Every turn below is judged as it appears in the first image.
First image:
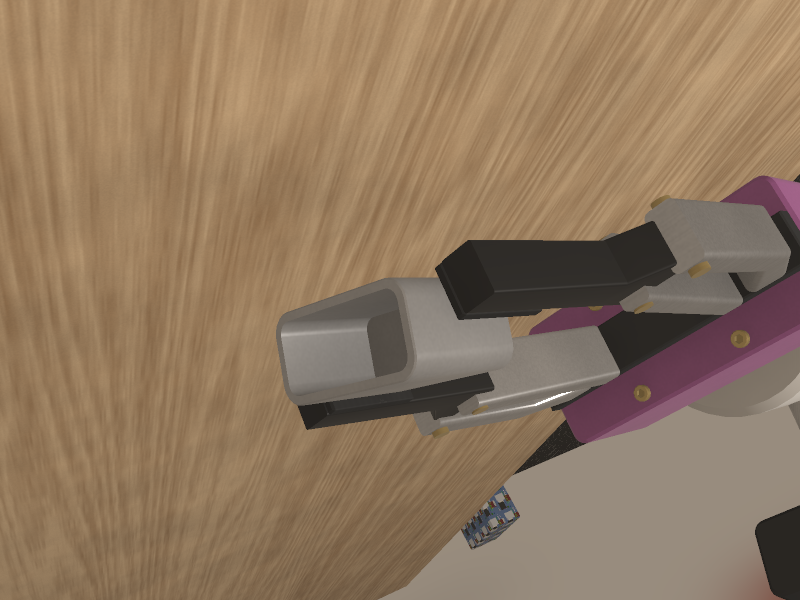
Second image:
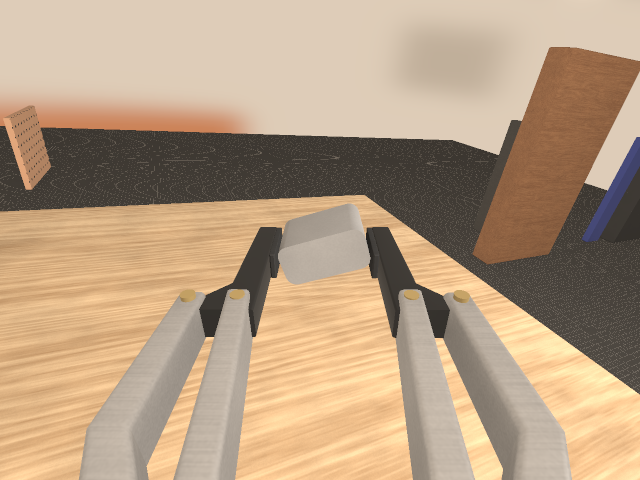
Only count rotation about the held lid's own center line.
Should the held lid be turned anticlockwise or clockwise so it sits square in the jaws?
anticlockwise

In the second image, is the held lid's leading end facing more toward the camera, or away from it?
away

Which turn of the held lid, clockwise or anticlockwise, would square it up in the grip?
anticlockwise

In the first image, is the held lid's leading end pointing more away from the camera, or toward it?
toward
